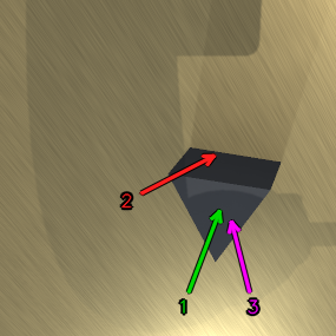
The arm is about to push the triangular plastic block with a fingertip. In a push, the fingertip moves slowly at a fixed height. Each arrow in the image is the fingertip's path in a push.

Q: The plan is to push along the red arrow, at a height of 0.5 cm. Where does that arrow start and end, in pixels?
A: From (141, 193) to (213, 156)

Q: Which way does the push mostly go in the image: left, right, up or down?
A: right

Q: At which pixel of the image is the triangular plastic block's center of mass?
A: (226, 194)

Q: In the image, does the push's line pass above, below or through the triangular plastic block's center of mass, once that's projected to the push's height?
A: Above it

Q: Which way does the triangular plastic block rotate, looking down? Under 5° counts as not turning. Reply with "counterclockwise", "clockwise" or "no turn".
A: clockwise
